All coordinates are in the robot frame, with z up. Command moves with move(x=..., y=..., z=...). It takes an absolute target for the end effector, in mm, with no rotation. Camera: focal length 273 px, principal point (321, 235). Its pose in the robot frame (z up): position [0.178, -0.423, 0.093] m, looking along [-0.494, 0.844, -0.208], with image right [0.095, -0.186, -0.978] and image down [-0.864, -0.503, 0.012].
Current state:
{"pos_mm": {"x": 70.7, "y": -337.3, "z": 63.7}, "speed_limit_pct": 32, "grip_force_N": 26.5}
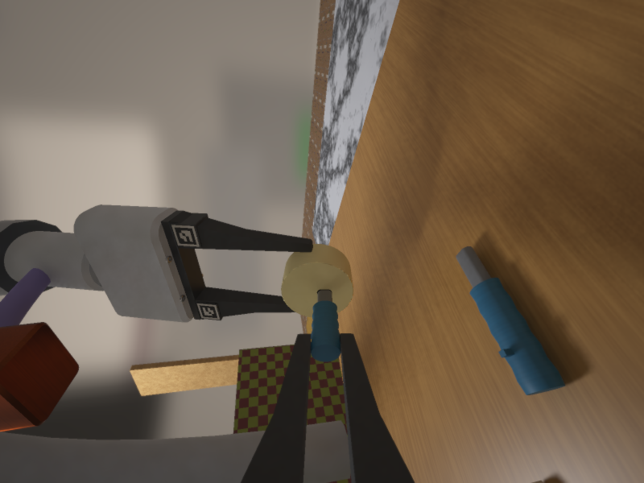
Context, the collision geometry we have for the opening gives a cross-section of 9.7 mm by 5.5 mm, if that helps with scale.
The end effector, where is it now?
{"x": 70.7, "y": -337.3, "z": 63.7}
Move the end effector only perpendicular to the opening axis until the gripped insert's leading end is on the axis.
move(x=70.9, y=-337.3, z=63.9)
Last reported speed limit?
32%
